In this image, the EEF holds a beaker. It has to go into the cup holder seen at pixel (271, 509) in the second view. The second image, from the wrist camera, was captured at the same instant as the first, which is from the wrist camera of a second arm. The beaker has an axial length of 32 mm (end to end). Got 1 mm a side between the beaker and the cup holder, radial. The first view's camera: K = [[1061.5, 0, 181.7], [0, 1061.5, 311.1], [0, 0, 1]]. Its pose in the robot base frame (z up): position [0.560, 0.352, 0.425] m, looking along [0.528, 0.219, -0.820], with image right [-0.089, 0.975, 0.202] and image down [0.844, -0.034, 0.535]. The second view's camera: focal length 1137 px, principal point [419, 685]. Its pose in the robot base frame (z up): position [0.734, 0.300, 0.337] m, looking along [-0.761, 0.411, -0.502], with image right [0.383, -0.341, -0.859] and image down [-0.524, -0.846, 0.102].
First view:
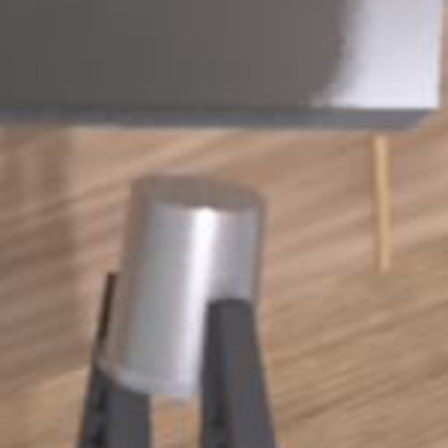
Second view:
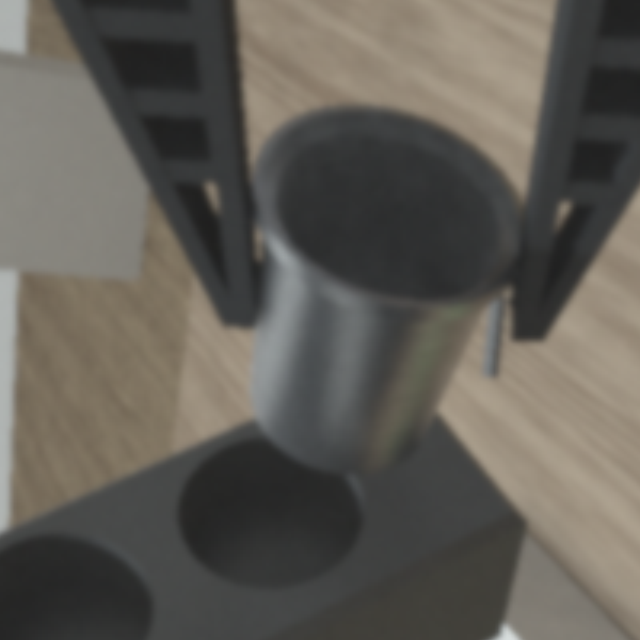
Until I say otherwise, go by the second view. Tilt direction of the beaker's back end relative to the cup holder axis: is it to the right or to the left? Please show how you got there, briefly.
Leading end at [340, 401]
30 mm back along its center line: [391, 214]
If it were straight, that would be at [338, 208]
The difference has a component of 52.2 px to the right
At about 9.44 px/mm, that's 52.2 / 9.44 = 5.5 mm
Its back end leans asin(5.5 / 30) = 11° that way, so its leading end points to the left
So: right

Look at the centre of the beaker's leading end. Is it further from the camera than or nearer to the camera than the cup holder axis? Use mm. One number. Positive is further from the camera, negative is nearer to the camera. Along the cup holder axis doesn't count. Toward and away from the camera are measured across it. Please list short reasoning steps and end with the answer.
The second view: leading end at [340, 401], cup holder at [271, 509]
The first view: leading end at [199, 192], cup holder at [194, 109]
Let g be the gap along the axis, d the offset away from the second view's camera, and s the offset to the right in the second view
s ≈ 10.0 mm
In the second view it looks 13.0 mm out along the axis: 0.59 g + 0.81 d - 0.04 s = 13.0
In the first view it looks 13.8 mm out along the axis: 1.0 g - 0.01 d - 0.01 s = 13.8
Solving: g = 14.0 mm, d = 6.4 mm
So: 6.4

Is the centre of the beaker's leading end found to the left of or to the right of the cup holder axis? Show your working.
Leading end at [340, 401], cup holder at [271, 509]
Gap along the axis ≈ 14.0 mm
Pushed straight in, it lands at [341, 468]
Its miss has a component of 72.4 px to the right
Scale that way ≈ 7.27 px/mm
Offset = 72.4 / 7.27 = 10.0 mm
So: right

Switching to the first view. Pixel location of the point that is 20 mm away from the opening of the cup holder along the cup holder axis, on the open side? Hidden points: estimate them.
[193, 236]

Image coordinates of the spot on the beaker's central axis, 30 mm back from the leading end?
[180, 354]

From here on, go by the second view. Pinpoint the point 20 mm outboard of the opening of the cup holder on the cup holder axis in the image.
[261, 411]

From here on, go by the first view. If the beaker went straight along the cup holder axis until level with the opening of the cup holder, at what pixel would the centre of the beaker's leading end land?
[200, 108]
